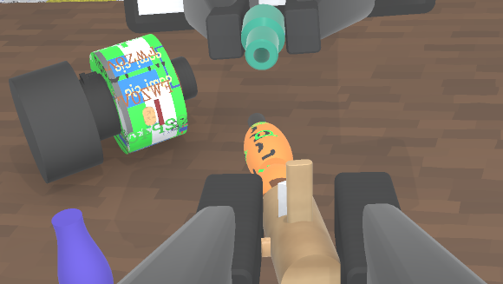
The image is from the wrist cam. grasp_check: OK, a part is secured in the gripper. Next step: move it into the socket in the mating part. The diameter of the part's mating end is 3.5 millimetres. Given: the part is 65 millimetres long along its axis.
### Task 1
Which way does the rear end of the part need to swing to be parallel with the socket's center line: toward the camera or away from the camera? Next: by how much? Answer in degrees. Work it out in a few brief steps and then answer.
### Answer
Tip at (256,121)
50 mm back along its center line: (296,234)
If it were straight, that would be at (244,263)
The difference has a component of 29.6 px toward the camera
At about 5.81 px/mm, that's 29.6 / 5.81 = 5.1 mm
Its rear end leans asin(5.1 / 50) = 6° that way, so its tip points away from the camera
Final answer: Away, 6°
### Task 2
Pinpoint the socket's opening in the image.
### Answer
(261,55)
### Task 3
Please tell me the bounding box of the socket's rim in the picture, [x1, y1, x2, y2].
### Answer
[253, 47, 269, 62]
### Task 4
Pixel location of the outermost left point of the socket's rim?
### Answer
(253,54)
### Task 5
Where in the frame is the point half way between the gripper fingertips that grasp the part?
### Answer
(298,206)
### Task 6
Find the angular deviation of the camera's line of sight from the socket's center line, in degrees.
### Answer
21°
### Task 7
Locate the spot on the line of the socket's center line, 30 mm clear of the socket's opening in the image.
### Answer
(257,108)
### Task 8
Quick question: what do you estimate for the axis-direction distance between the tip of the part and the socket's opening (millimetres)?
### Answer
36.0 mm
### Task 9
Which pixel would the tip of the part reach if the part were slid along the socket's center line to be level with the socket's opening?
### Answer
(261,55)
